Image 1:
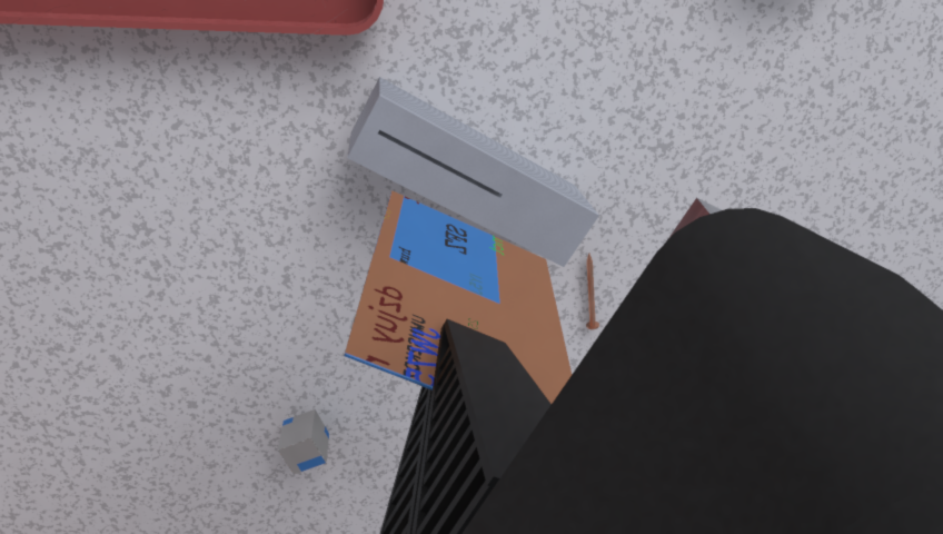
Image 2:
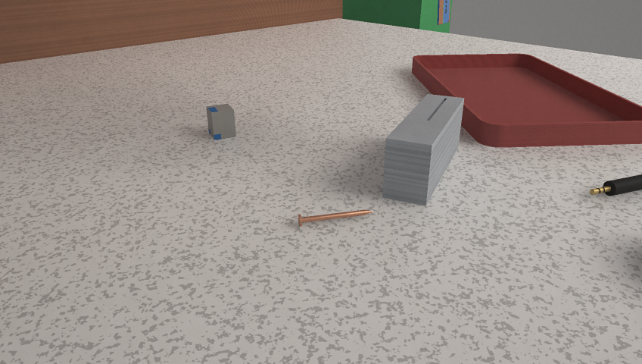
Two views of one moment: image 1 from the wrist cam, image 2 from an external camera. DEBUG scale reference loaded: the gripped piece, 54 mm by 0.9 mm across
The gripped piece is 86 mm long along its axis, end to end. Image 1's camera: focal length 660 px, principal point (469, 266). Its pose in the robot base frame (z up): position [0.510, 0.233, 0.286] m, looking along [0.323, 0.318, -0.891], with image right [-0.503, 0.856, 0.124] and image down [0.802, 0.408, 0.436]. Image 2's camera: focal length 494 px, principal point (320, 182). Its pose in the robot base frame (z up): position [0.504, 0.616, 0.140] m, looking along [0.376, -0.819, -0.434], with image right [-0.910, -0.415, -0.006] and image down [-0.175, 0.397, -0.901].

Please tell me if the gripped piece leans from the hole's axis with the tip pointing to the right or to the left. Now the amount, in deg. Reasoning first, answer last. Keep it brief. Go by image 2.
Tip at (443, 23)
10 mm back along its center line: (444, 6)
If it were straight, that would be at (445, 6)
The difference has a component of 1.1 px to the left
At about 1.67 px/mm, that's 1.1 / 1.67 = 0.7 mm
Its back end leans asin(0.7 / 10) = 4° that way, so its tip points to the right
Final answer: 4° right
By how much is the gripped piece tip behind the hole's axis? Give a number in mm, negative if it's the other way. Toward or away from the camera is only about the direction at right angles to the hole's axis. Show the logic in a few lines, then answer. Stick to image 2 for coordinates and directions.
Image 2: tip at (443, 23), hole at (437, 108)
Image 1: tip at (470, 226), hole at (442, 165)
Let g be the gap along the axis, d the offset away from image 2's camera, and s the offset to the right in image 2
s ≈ -1.3 mm
In image 2 it looks 52.3 mm out along the axis: 0.96 g + 0.29 d = 52.3
In image 1 it looks 3.3 mm across the axis (right is positive): -0.83 d + 0.56 s = 3.3
Solving: g = 55.9 mm, d = -4.9 mm
Final answer: -4.9
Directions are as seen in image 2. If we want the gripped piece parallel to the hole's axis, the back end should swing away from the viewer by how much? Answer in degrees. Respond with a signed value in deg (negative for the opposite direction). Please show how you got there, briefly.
If it were straight, the gripped piece would be seen about 82° from end-on
It's seen about 88° from end-on
Its back end leans 88 - 82 = 6° away from the viewer, so its tip points toward the viewer
Final answer: -6
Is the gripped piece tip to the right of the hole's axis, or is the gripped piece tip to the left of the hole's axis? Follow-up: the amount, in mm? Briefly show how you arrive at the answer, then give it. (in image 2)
Tip at (443, 23), hole at (437, 108)
Gap along the axis ≈ 56.1 mm
Pushed straight in, it lands at (435, 110)
Its miss has a component of 2.0 px to the left
Scale that way ≈ 1.52 px/mm
Offset = 2.0 / 1.52 = 1.3 mm
Final answer: 1.3 mm left
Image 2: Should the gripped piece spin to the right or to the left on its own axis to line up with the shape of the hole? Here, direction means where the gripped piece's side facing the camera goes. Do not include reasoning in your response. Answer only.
left
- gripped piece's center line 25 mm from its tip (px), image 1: (470, 263)
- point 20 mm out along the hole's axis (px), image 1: (446, 181)
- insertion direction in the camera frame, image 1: [-0.12, -0.44, 0.89]
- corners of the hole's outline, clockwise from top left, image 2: (444, 98), (446, 98), (429, 120), (426, 120)
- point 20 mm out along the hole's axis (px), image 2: (440, 79)
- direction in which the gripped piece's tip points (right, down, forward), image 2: [0.05, 0.95, 0.32]
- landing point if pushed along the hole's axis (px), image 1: (452, 171)
